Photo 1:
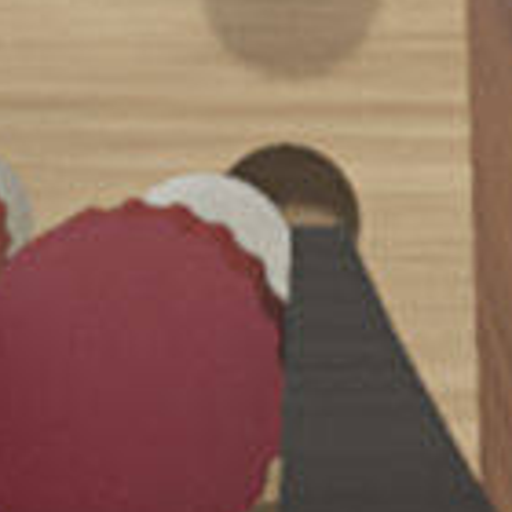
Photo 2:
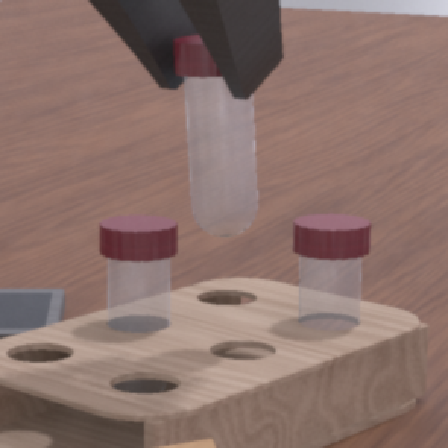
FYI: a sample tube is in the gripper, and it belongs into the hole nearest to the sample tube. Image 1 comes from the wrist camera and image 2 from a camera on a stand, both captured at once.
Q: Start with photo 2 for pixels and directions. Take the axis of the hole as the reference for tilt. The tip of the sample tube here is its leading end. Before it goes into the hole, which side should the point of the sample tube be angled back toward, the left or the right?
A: It should be angled back toward the left.
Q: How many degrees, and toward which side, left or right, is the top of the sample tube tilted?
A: 3 degrees, left
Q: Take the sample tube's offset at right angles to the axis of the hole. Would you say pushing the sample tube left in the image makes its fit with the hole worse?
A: Yes
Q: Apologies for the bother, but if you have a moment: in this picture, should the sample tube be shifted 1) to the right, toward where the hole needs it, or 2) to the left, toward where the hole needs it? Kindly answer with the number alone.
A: 1
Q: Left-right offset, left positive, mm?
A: 4.5 mm
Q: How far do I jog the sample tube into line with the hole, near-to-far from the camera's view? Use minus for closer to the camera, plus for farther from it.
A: -3.5 mm
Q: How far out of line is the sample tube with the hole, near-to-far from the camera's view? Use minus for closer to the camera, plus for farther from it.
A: +3.5 mm
